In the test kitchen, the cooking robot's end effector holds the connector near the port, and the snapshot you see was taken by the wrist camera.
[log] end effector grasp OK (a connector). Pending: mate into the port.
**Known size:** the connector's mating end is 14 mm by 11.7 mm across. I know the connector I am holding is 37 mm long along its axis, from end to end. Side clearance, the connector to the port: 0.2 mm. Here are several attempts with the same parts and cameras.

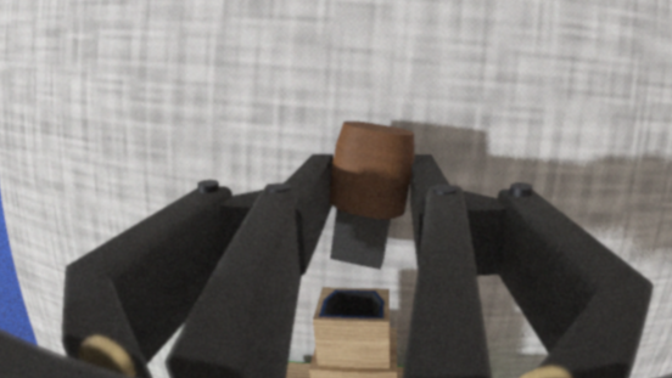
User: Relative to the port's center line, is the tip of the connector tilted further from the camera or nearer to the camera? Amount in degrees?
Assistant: 1 degree nearer
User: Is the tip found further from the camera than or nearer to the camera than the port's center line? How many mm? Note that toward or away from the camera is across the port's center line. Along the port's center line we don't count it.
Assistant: 10.4 mm further
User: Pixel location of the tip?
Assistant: (359, 256)
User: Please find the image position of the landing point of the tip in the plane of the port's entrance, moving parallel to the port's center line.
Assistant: (360, 284)

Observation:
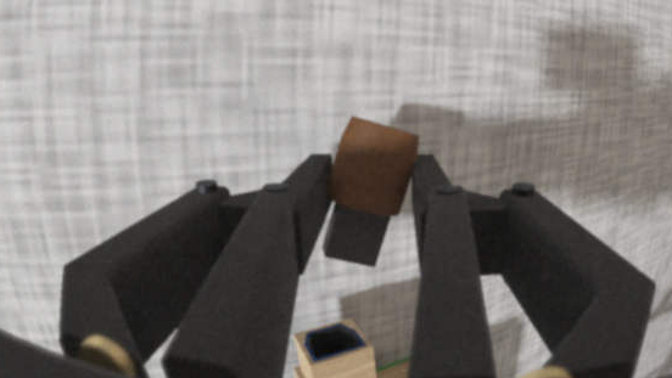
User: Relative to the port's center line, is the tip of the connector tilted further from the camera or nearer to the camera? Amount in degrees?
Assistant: 7 degrees nearer
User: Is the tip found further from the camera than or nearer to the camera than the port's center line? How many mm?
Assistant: 2.0 mm further
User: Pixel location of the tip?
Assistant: (346, 254)
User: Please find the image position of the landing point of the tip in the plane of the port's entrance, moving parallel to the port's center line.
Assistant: (355, 334)

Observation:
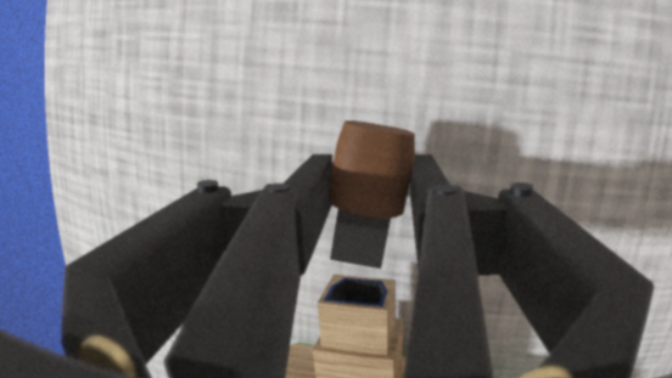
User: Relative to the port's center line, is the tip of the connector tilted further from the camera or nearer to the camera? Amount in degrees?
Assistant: 3 degrees nearer
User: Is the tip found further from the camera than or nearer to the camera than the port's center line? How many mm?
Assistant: 2.3 mm further
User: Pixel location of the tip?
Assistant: (357, 256)
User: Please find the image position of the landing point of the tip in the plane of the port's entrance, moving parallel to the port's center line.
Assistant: (358, 287)

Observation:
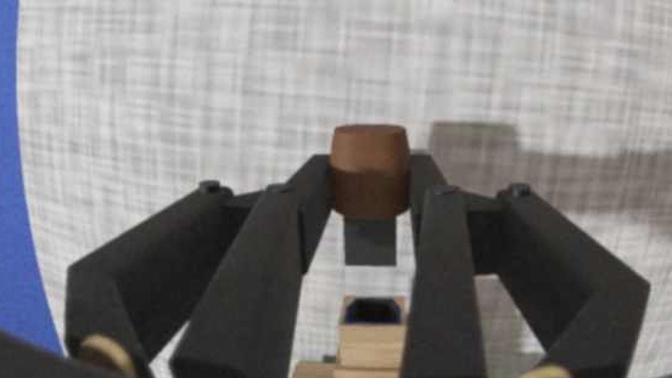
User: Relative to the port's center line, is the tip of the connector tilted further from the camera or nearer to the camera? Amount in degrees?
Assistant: 0 degrees
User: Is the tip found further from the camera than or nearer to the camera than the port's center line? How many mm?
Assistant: 0.0 mm
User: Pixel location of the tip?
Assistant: (371, 257)
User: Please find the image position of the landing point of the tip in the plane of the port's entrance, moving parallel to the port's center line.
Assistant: (373, 310)

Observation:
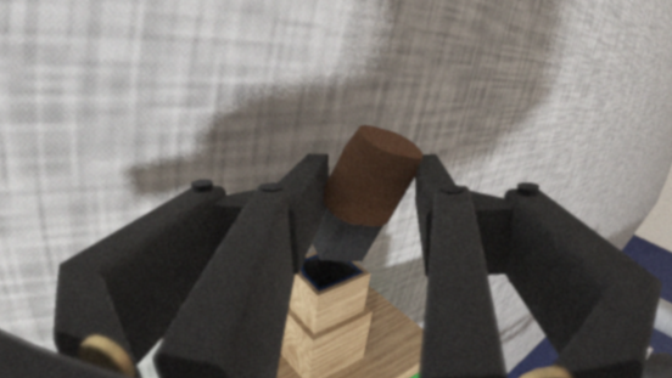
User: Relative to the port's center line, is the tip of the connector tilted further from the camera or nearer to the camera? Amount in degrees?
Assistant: 0 degrees
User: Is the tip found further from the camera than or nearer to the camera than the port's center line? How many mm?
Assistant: 1.8 mm further
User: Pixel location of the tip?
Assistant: (333, 247)
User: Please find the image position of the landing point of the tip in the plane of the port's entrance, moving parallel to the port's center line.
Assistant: (331, 265)

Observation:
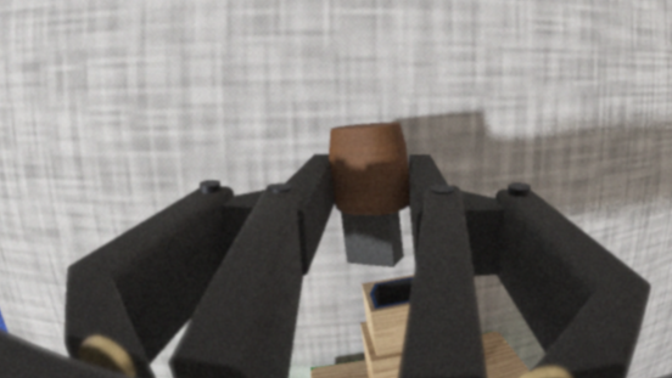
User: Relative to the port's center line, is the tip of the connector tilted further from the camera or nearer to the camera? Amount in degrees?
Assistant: 5 degrees nearer
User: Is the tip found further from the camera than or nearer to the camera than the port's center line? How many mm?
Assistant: 0.2 mm nearer
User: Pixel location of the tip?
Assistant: (379, 257)
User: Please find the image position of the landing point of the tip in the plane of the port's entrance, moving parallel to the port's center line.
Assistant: (383, 293)
